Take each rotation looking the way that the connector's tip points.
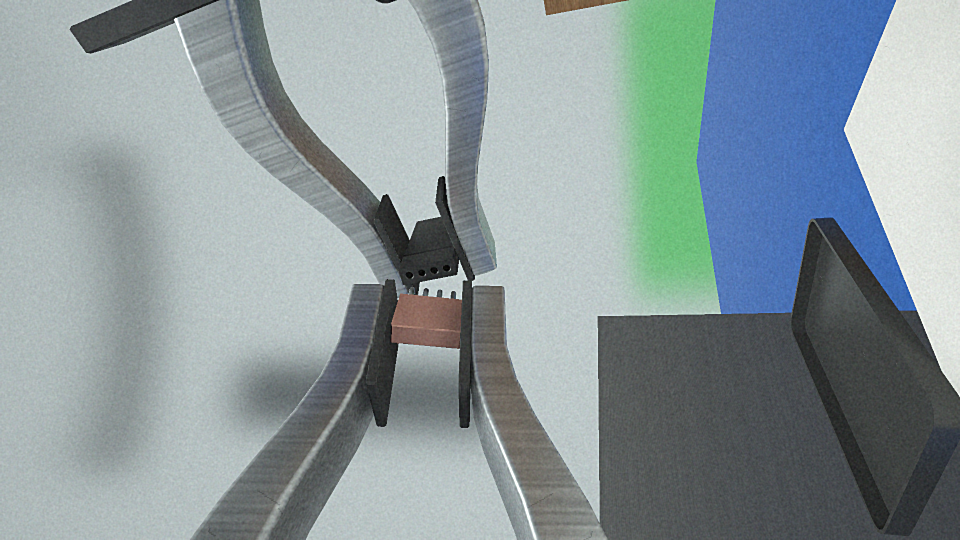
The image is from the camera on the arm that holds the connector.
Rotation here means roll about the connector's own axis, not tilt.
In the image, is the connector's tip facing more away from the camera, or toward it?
Away
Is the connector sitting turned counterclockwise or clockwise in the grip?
Clockwise
